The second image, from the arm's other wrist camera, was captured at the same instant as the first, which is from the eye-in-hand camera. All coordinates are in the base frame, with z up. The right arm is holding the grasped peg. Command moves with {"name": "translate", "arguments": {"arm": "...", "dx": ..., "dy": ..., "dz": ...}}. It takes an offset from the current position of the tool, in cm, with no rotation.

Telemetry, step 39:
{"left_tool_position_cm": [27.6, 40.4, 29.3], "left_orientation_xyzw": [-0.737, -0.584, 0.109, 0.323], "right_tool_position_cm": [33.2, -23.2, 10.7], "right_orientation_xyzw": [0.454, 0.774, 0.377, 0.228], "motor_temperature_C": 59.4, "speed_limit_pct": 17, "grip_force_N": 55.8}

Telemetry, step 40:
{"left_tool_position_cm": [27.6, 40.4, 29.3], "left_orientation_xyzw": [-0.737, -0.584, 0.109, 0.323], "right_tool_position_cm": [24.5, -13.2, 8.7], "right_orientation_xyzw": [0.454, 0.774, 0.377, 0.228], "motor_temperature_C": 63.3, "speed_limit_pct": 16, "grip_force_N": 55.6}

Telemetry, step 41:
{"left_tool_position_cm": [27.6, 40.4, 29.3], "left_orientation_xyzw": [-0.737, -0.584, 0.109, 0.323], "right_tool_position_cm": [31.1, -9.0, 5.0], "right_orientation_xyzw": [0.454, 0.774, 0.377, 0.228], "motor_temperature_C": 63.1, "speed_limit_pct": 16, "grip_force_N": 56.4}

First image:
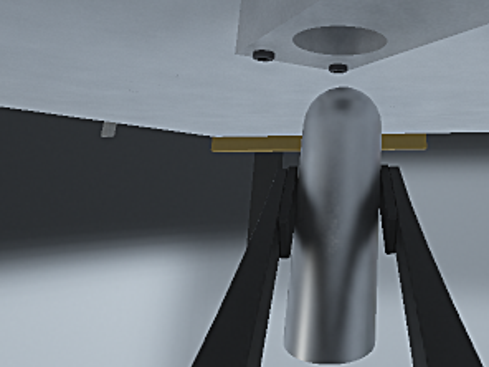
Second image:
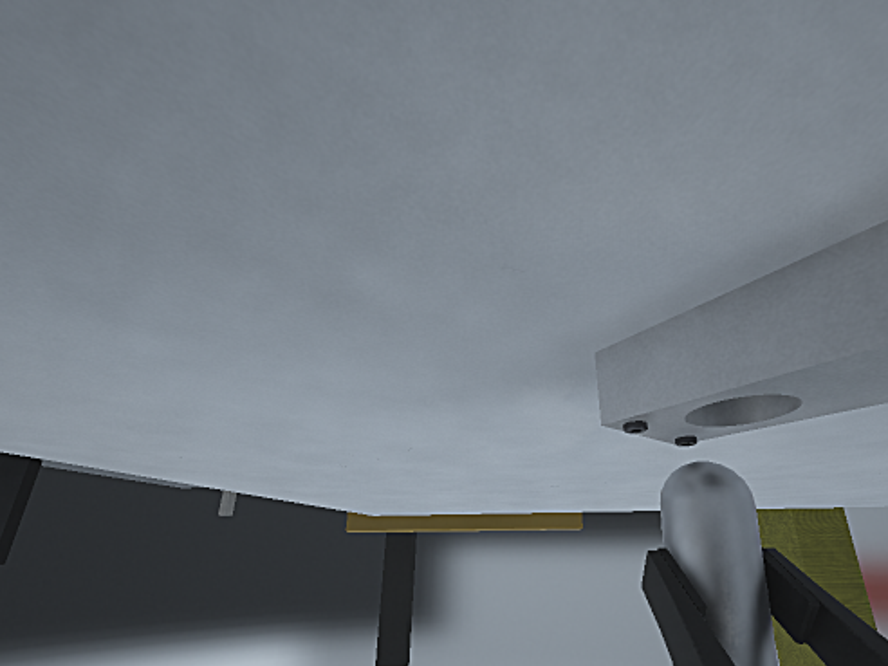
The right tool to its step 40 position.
{"name": "translate", "arguments": {"arm": "right", "dx": -6.6, "dy": -4.2, "dz": 3.7}}
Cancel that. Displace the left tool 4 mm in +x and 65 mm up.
{"name": "translate", "arguments": {"arm": "left", "dx": 0.4, "dy": 0.0, "dz": 6.5}}
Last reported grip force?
56.4 N
